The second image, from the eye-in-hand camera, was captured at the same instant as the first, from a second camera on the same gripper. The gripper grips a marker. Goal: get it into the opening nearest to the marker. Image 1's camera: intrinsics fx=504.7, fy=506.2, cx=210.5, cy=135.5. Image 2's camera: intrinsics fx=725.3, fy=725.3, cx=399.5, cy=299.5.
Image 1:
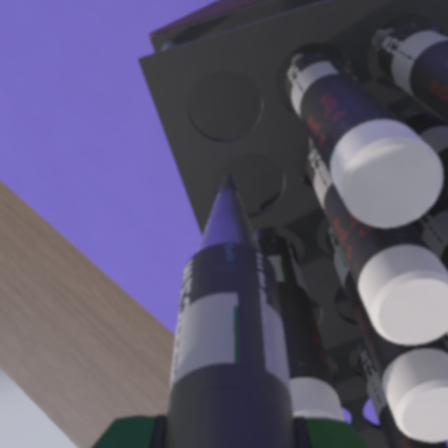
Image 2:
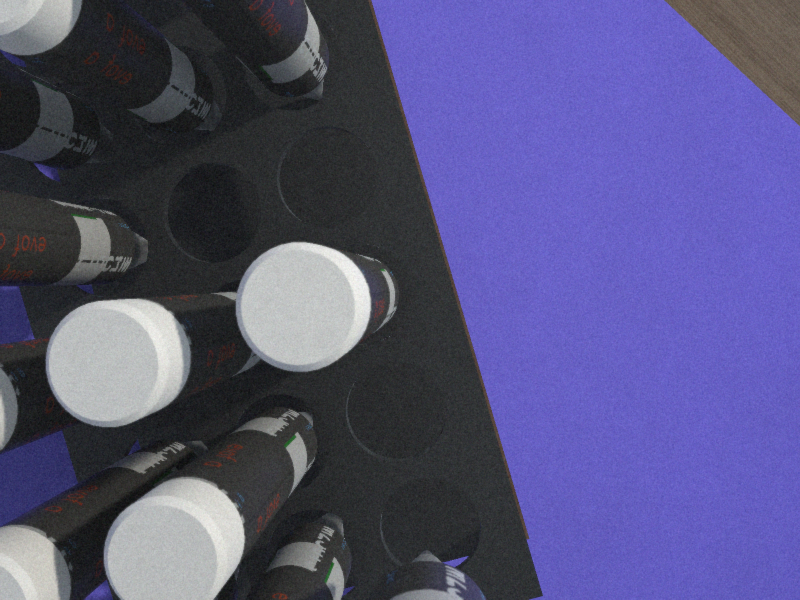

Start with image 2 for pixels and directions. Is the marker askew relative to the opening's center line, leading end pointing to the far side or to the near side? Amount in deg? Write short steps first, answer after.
If it were straight, the marker would be seen about 21° from end-on
It's seen about 15° from end-on
Its rear end leans 21 - 15 = 6° to the near side, so its leading end points to the far side
So: far side, 6 degrees
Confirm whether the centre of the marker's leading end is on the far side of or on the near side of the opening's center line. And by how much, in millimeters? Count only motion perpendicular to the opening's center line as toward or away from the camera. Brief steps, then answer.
Image 2: leading end at (426, 555), opening at (430, 528)
Image 1: leading end at (228, 177), opening at (225, 107)
Let g be the gap along the axis, d the offset away from image 2's camera, and s the offset to the right in image 2
s ≈ -0.3 mm
In image 2 it looks 4.6 mm out along the axis: 0.33 g + 0.94 d = 4.6
In image 1 it looks 16.6 mm out along the axis: 0.31 g - 0.94 d - 0.17 s = 16.6
Solving: g = 33.0 mm, d = -6.7 mm
So: near side, 6.7 mm
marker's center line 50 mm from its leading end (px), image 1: (229, 354)
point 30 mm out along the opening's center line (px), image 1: (228, 145)
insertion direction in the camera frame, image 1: [-0.01, -0.36, 0.93]
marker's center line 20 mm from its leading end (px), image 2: (426, 591)
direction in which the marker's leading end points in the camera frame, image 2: [0.03, 0.08, 1.00]
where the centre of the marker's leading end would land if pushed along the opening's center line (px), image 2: (431, 497)
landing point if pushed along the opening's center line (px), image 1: (224, 128)
